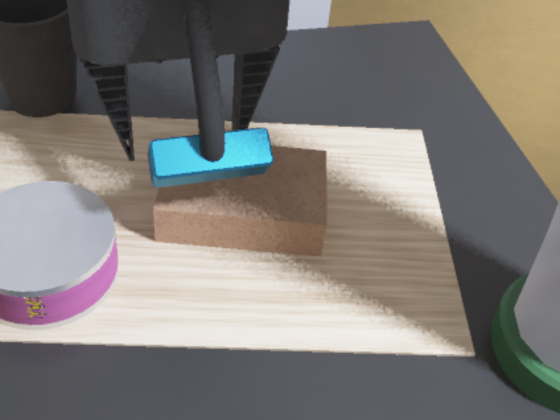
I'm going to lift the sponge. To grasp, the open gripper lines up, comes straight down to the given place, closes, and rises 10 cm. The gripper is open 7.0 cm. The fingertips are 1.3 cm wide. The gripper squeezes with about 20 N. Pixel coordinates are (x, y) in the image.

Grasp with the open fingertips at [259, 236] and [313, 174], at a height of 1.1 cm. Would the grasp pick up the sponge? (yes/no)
no
